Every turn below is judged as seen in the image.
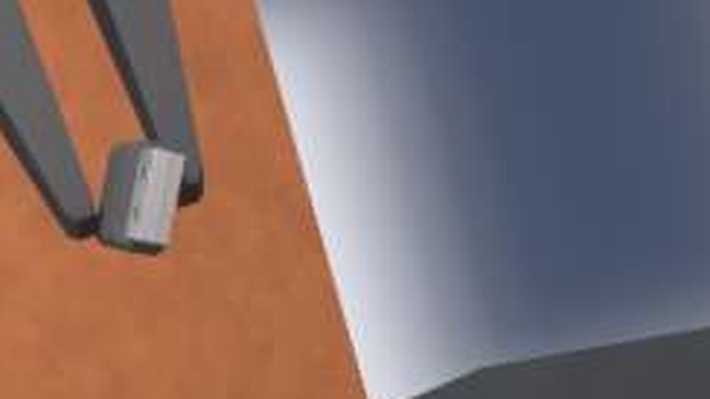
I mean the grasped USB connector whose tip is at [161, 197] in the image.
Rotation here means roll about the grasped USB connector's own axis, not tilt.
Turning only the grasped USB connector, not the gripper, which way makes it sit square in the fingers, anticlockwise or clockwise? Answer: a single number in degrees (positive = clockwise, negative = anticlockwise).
-29
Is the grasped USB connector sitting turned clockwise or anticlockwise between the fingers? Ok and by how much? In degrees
29° clockwise
